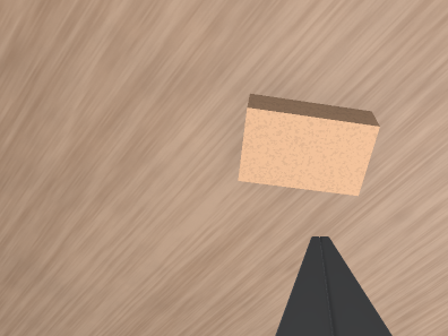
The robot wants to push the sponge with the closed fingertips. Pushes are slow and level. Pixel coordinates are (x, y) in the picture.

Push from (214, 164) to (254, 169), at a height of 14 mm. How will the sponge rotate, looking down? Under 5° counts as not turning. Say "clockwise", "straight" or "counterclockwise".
counterclockwise
